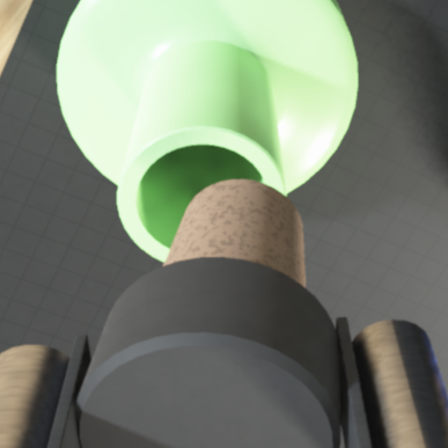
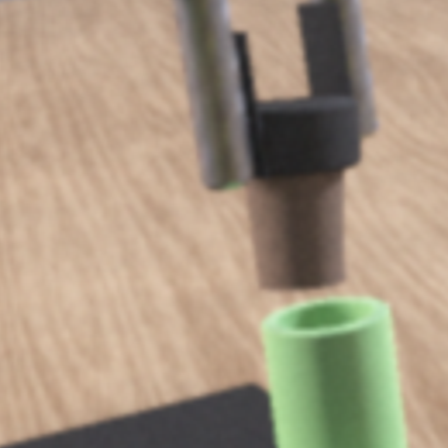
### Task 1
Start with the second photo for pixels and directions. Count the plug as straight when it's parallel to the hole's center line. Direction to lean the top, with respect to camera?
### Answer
Toward the camera.
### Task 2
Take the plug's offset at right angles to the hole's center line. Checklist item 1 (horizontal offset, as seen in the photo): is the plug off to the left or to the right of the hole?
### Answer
Left
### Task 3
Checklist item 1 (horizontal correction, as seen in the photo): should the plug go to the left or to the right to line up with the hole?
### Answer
Right
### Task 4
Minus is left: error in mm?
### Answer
-4.4 mm
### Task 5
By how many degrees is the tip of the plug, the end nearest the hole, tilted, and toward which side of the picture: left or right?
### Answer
3.5° to the left
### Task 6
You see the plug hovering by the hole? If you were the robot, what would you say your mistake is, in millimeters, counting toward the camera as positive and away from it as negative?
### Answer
+5.5 mm
